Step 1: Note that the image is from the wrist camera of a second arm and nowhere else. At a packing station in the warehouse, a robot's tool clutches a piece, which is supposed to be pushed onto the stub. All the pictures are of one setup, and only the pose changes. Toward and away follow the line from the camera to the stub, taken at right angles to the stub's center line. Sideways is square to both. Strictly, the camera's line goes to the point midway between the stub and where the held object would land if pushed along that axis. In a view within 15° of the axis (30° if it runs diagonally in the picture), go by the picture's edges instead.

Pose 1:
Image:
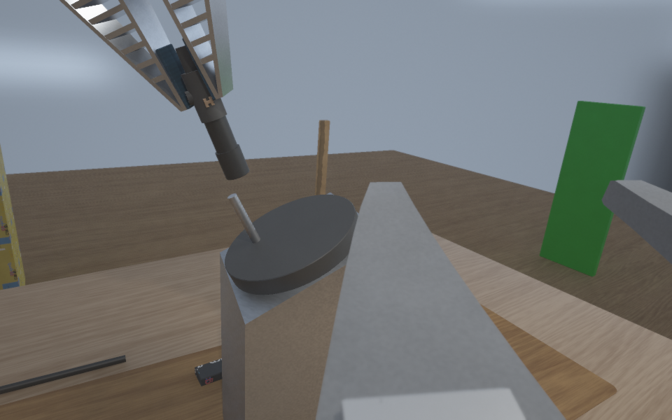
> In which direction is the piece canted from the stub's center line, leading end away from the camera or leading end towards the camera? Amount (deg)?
towards, 0.6°
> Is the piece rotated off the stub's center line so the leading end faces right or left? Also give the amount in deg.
left, 4.9°
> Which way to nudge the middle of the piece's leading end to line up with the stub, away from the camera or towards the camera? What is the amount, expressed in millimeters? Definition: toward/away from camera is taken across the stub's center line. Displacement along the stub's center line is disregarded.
away, 6.6 mm
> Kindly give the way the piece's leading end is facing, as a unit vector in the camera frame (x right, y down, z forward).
[0.28, 0.86, 0.43]

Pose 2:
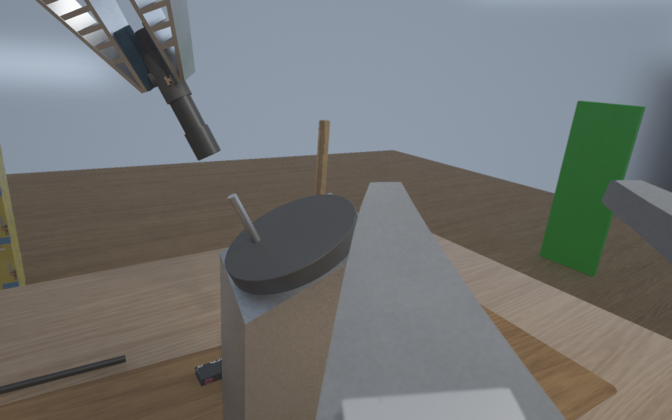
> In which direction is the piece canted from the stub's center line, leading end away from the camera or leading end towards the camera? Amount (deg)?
towards, 11.7°
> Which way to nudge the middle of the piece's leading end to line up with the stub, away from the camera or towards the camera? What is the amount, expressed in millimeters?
0.0 mm
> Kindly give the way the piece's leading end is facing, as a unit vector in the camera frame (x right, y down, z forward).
[0.40, 0.88, 0.26]
